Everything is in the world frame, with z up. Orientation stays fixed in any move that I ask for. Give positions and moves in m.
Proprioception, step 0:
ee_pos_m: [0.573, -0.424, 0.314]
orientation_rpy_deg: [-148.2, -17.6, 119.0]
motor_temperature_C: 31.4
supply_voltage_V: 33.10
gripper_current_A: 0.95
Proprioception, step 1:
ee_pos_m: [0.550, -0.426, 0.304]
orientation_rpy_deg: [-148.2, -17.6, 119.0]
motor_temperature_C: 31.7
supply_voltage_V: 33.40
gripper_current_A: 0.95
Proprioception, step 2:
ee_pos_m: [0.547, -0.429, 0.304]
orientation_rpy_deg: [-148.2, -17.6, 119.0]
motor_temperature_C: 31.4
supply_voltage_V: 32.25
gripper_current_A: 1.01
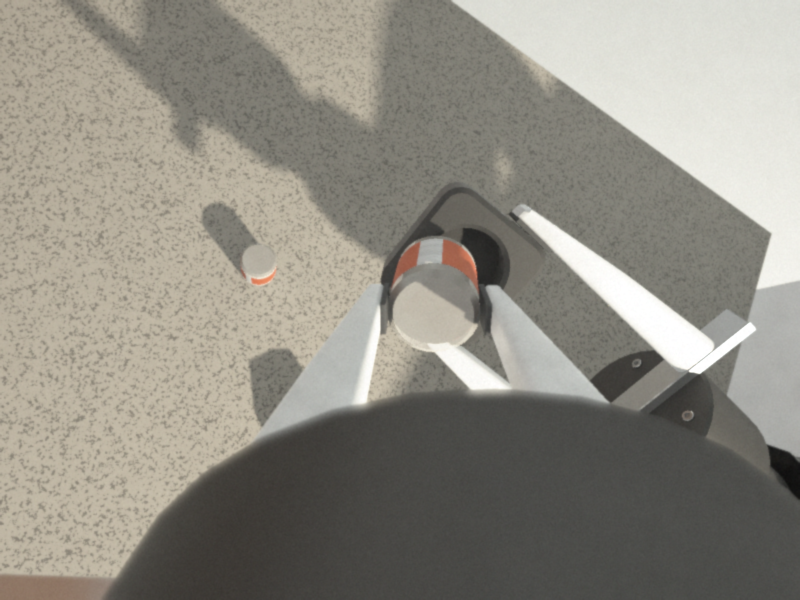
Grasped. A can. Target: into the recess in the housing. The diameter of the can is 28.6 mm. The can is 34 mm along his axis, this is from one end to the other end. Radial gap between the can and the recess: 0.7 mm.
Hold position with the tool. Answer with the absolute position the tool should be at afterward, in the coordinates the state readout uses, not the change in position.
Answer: [0.547, -0.429, 0.304]
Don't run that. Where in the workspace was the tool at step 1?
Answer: [0.550, -0.426, 0.304]
